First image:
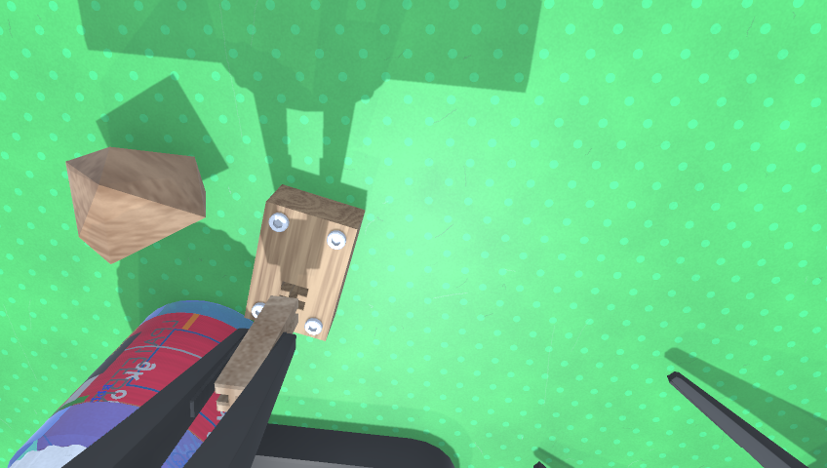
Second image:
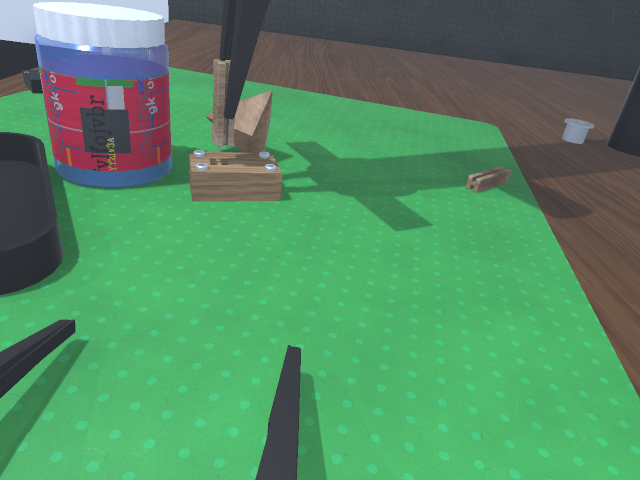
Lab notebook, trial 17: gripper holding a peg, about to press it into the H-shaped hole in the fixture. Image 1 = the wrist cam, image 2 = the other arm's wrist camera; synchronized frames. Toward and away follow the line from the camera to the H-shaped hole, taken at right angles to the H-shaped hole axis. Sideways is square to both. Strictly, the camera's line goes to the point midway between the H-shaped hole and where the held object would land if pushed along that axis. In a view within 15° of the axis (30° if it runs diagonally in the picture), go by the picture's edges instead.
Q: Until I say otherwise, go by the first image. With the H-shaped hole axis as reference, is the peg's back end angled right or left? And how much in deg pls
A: left, 1°

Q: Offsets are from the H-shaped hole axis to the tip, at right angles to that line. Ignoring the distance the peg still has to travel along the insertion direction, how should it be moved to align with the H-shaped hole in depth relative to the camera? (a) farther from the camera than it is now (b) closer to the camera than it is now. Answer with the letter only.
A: a

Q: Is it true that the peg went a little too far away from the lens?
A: No

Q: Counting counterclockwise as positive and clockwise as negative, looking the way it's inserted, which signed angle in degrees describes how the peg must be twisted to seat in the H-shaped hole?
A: -12°

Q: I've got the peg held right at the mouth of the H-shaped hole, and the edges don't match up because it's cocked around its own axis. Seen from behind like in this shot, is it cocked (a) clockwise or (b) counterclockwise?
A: b

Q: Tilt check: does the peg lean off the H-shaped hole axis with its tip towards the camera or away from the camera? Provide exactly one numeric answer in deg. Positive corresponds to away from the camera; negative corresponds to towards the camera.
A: 0
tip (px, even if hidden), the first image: (285, 307)
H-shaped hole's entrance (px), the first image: (292, 296)
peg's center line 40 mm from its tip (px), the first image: (236, 394)
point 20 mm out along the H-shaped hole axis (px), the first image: (274, 330)
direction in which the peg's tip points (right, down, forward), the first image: [0.08, -0.42, 0.91]
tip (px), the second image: (222, 144)
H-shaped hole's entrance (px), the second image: (218, 161)
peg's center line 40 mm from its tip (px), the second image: (225, 66)
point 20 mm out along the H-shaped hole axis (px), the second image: (219, 125)
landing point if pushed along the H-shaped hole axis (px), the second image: (222, 161)
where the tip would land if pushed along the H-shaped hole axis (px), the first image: (294, 291)
